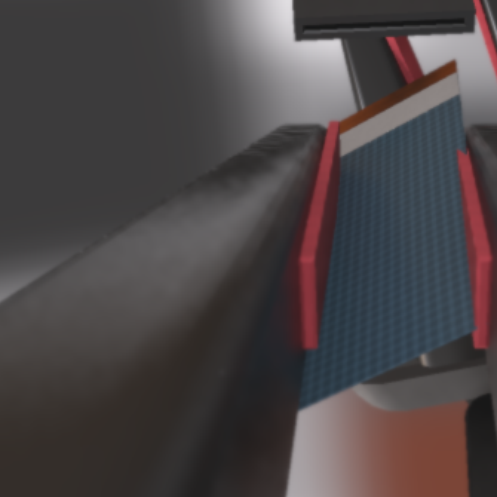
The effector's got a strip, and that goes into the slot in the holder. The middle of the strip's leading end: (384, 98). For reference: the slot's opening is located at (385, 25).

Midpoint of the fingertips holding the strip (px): (395, 154)
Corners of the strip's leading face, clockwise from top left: (318, 133), (451, 60), (453, 63), (320, 135)
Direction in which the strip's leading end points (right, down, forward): [-0.02, -0.54, 0.84]
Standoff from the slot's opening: 0.0117 m
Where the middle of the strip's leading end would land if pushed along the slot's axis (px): (377, 48)
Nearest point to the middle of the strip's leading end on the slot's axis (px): (392, 75)
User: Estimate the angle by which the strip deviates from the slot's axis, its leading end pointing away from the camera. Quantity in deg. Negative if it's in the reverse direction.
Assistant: 11.4
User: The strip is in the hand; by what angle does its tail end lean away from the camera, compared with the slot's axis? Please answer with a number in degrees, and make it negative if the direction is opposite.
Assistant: -11.4
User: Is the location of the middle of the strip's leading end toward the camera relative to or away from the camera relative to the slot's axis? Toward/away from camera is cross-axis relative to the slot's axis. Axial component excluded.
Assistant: Away
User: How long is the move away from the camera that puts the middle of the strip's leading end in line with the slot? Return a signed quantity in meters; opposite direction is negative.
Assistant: -0.0037
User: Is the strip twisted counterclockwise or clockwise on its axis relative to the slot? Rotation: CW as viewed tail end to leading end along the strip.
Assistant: Counterclockwise
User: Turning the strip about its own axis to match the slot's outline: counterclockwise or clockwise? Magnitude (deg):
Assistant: 31.2 degrees clockwise
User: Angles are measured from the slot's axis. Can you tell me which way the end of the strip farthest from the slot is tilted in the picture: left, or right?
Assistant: Left
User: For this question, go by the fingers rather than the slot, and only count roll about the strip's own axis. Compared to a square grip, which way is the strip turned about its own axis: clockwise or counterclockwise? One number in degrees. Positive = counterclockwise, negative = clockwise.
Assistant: 31.5
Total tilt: 12.0 degrees
